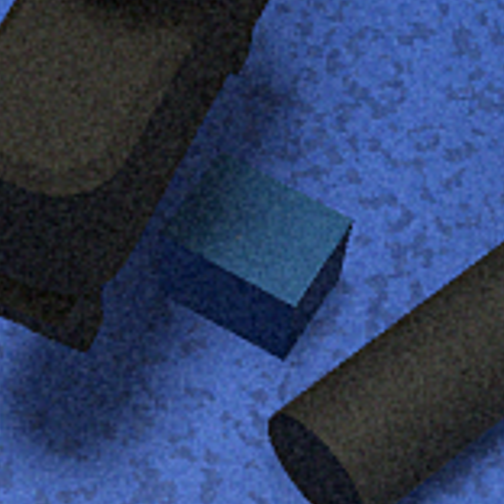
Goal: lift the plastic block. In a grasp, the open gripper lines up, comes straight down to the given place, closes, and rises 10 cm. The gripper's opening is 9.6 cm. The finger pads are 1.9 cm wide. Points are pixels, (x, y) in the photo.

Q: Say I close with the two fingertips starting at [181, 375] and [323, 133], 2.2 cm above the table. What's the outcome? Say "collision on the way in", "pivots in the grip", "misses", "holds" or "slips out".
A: holds
